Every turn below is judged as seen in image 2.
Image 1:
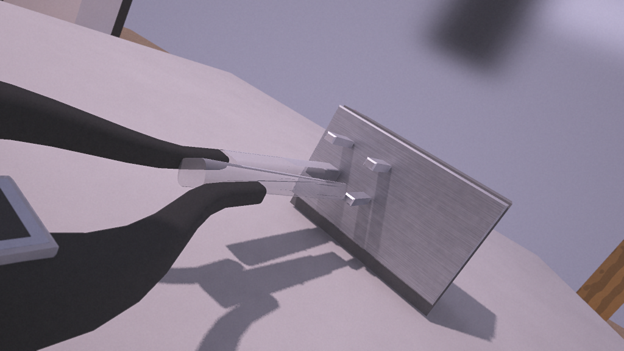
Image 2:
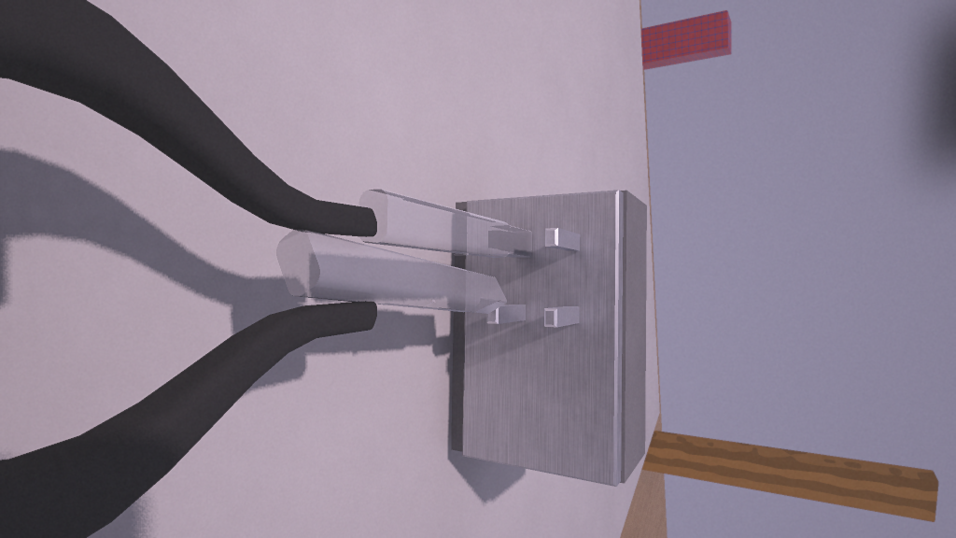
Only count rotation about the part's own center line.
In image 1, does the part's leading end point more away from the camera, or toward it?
away
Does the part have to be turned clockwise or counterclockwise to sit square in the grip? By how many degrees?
31 degrees clockwise
